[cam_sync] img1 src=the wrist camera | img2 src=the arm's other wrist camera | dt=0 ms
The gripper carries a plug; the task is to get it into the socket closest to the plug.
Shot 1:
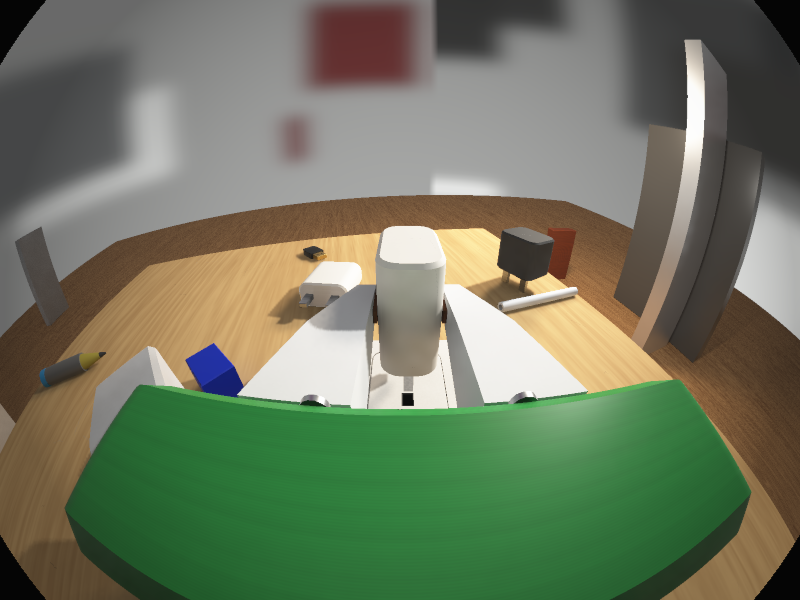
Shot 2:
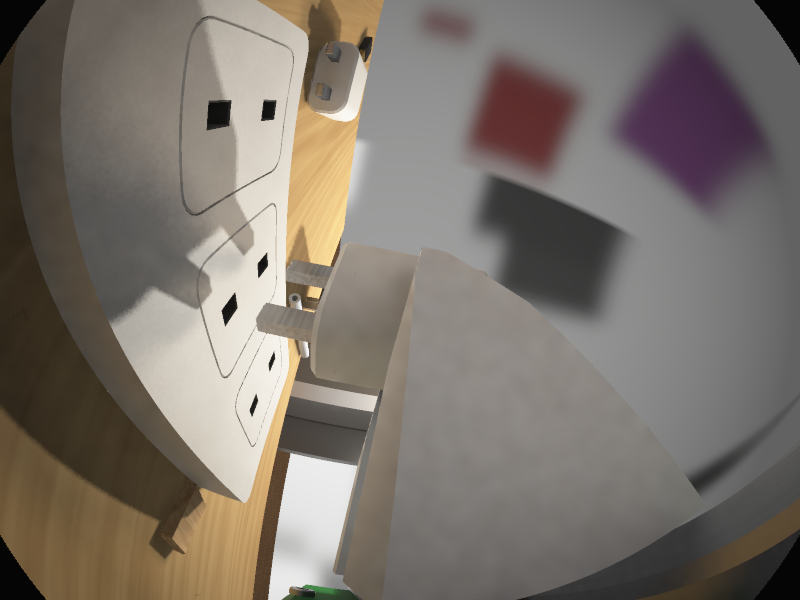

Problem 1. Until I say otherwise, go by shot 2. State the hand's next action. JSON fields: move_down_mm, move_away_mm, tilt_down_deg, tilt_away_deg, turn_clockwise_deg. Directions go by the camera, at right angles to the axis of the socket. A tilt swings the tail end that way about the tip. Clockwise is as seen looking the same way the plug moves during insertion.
{"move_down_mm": 0.0, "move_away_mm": 0.0, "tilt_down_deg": 0, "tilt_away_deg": 0, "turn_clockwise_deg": 0}
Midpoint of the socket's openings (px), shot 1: [407, 382]
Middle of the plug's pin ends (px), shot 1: [407, 369]
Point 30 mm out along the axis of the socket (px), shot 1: [408, 332]
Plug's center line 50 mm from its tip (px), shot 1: [409, 268]
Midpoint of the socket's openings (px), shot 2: [247, 284]
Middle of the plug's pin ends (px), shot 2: [275, 290]
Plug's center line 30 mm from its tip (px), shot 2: [383, 311]
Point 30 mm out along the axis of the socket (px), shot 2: [350, 305]
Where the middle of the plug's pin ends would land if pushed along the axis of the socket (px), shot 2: [247, 284]
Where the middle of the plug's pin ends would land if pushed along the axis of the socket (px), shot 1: [407, 382]
